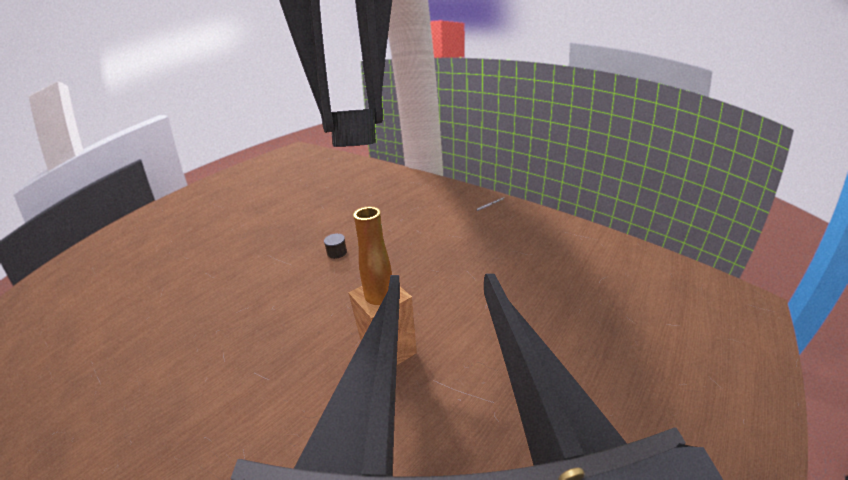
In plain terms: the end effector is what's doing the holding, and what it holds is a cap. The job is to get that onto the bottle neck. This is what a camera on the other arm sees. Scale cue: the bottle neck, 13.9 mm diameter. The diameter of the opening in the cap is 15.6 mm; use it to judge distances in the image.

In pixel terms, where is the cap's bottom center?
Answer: [354, 144]
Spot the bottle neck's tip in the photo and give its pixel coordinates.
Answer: [366, 213]
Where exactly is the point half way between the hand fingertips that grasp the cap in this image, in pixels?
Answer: [353, 127]
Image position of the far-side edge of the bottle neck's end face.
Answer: [365, 207]
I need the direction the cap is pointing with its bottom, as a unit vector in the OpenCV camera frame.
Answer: [0.02, 0.92, 0.38]
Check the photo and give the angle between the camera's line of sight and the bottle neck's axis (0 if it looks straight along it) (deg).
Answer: 63
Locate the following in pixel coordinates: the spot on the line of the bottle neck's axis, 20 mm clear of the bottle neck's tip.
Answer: [362, 177]
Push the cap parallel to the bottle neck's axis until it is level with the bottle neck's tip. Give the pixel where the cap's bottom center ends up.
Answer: [362, 207]
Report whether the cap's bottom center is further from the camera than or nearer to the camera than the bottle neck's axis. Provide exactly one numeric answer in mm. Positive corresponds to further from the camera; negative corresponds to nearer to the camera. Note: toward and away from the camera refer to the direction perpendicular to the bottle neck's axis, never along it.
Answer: 7.0
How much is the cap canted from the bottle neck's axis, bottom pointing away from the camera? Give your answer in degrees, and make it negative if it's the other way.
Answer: -10
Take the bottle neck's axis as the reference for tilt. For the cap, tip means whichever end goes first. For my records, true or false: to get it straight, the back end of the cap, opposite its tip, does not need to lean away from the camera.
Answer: True
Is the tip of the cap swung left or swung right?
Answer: It's swung left.
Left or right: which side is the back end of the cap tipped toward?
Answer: Right
